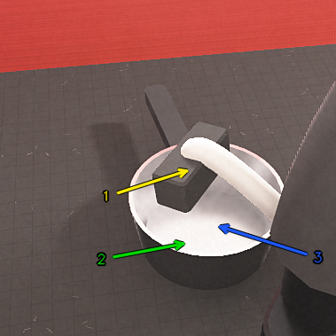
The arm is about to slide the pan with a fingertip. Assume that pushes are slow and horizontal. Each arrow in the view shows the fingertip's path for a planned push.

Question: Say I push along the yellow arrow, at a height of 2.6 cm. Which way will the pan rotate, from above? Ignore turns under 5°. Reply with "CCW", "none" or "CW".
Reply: CW
